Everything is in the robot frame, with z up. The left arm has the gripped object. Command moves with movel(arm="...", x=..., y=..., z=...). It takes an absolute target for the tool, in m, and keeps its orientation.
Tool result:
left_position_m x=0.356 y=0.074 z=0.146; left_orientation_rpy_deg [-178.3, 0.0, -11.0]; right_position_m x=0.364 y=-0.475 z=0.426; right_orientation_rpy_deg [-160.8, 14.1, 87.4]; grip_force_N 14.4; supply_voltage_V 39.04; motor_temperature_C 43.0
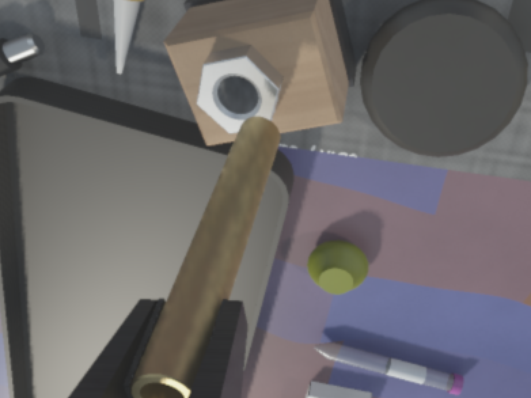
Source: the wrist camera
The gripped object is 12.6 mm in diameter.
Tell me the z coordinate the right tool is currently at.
0.426

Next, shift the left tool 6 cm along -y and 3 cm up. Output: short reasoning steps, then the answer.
Now at x=0.356 y=0.074 z=0.146
Move by x=0.000 y=-0.060 z=0.030
x: 0.356 + 0.000 = 0.356
y: 0.074 - 0.060 = 0.014
z: 0.146 + 0.030 = 0.176
Final answer: movel(arm="left", x=0.356, y=0.014, z=0.176)

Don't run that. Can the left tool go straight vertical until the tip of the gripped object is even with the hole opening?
movel(arm="left", x=0.356, y=0.074, z=0.136)
